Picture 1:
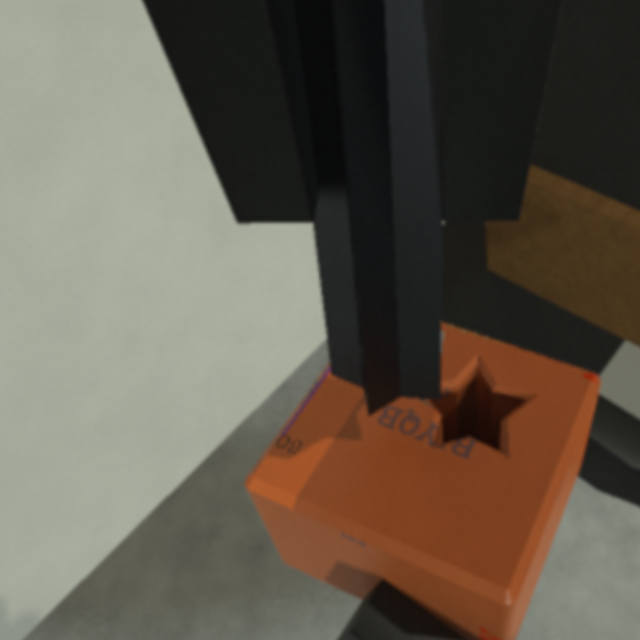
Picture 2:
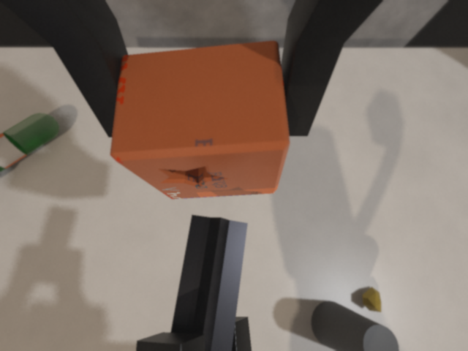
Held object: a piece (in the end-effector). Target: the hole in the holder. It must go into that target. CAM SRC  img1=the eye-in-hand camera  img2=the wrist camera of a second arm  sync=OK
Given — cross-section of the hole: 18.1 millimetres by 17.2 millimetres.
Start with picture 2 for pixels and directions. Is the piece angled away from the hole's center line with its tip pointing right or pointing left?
Right
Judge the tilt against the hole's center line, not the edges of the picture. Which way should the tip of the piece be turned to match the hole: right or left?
Left
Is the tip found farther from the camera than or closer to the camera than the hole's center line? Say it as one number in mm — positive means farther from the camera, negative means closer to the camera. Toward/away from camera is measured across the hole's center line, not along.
9
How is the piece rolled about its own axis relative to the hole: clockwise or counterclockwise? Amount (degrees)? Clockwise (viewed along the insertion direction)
Counterclockwise, 25.3°
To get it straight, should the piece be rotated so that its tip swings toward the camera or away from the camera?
Away from the camera
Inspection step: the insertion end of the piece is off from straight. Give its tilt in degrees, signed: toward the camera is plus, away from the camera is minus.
4.7°
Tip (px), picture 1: (391, 375)
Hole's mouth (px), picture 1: (472, 406)
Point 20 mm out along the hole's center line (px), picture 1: (472, 327)
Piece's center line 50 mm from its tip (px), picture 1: (374, 31)
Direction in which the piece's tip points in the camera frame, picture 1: [-0.01, 0.79, 0.61]
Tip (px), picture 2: (219, 219)
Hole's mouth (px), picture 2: (191, 177)
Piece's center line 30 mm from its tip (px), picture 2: (203, 322)
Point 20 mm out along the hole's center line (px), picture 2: (190, 247)
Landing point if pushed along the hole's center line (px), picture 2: (218, 185)
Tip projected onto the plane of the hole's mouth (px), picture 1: (397, 416)
